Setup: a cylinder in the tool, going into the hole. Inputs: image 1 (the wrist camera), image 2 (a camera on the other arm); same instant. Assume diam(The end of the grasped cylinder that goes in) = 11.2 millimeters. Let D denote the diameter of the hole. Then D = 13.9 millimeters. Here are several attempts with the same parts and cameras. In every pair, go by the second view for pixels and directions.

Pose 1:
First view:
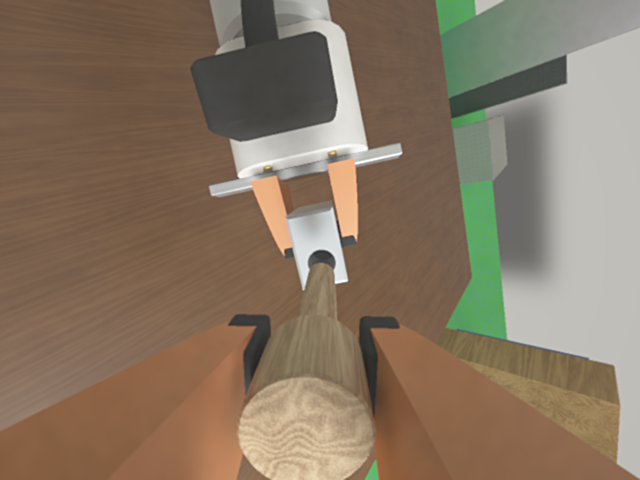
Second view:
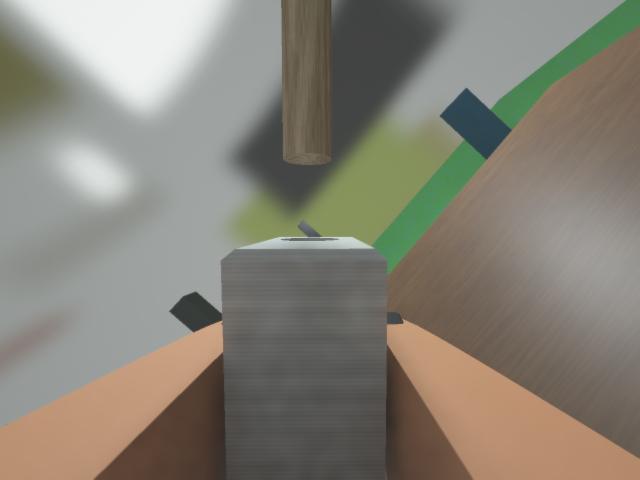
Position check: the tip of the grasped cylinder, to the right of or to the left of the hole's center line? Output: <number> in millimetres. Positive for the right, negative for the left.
0
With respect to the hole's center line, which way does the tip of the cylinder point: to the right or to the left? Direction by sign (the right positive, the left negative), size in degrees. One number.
0.0
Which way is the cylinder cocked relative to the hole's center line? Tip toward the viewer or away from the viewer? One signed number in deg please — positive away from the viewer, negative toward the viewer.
0.1
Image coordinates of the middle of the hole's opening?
[310, 239]

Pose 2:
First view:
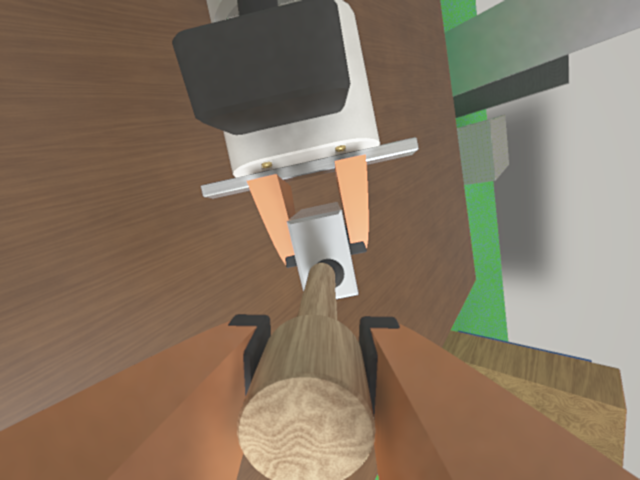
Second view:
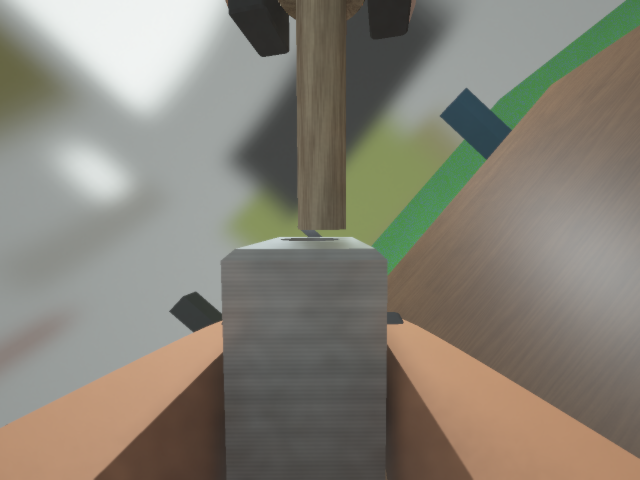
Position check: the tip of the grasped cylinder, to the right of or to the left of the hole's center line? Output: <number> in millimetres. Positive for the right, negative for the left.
3
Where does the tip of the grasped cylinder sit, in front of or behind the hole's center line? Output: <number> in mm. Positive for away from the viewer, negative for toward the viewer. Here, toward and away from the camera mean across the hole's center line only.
-1
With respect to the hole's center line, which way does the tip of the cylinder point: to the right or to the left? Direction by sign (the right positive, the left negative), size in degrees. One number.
0.0
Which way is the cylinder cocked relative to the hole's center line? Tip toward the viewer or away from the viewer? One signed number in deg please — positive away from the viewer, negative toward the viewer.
0.0
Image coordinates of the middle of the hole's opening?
[310, 239]

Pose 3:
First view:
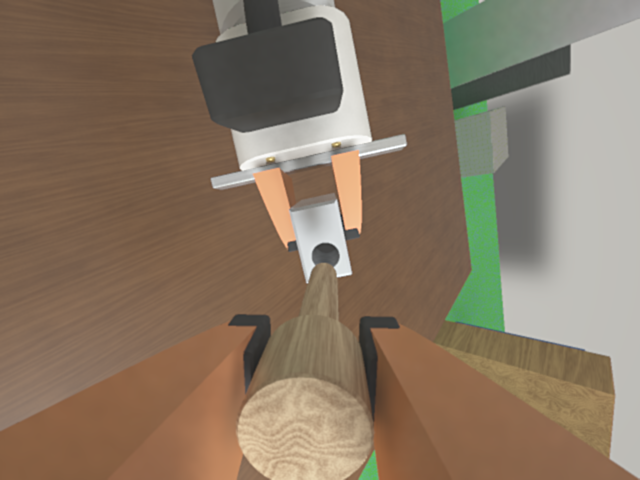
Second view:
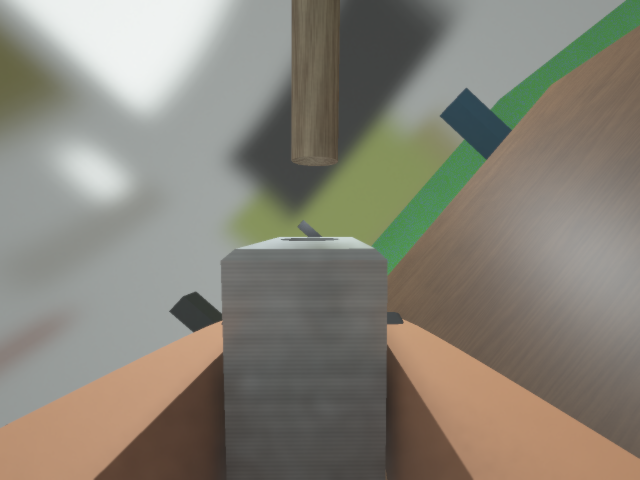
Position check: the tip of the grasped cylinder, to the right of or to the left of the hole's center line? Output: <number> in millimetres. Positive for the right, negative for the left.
1
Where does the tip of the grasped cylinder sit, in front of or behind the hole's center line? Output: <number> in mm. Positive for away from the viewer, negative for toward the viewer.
3
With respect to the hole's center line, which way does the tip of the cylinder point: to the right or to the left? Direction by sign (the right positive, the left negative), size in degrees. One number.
-0.7
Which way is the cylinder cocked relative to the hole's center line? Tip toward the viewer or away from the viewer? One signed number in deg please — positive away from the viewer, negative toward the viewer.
1.8
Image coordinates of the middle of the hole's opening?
[310, 239]
